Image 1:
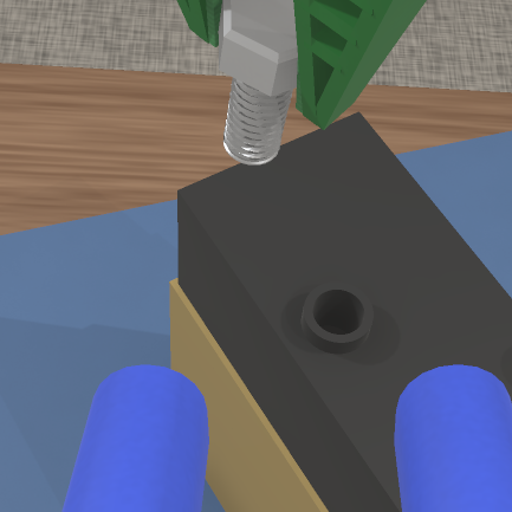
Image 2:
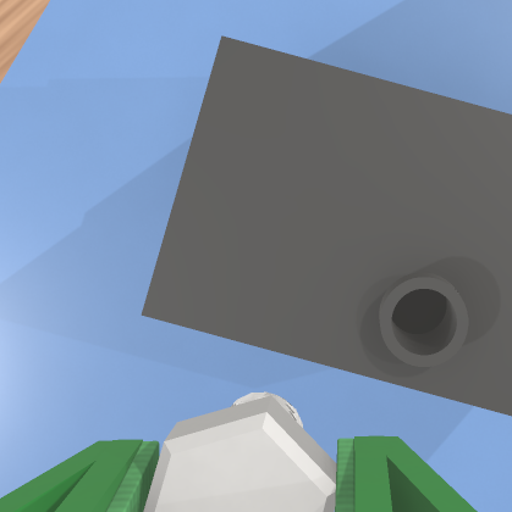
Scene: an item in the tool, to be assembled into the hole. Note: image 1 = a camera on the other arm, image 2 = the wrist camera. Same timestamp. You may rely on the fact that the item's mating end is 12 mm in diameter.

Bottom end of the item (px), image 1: (250, 144)
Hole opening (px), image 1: (338, 311)
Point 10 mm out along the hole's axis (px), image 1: (344, 289)
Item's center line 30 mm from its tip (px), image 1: (272, 34)
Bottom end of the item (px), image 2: (260, 434)
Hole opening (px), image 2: (424, 321)
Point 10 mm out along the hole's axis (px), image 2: (428, 333)
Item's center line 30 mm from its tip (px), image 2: (240, 508)
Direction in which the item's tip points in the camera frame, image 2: [-0.05, 0.15, 0.99]
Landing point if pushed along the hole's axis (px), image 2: (284, 356)
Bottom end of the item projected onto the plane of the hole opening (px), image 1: (240, 260)

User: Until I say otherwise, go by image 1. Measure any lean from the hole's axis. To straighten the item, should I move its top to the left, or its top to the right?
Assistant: Top to the left

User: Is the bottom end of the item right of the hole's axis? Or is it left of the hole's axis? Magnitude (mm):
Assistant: Left, 25.4 mm

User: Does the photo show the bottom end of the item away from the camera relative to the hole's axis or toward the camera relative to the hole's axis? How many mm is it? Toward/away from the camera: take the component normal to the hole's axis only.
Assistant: Away, 9.6 mm

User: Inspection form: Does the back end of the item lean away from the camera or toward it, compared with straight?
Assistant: The back end leans 3° away from the camera.

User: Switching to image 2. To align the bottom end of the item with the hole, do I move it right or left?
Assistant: Right

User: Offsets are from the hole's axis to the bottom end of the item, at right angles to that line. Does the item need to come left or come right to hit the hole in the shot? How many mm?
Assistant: Right, 26.4 mm
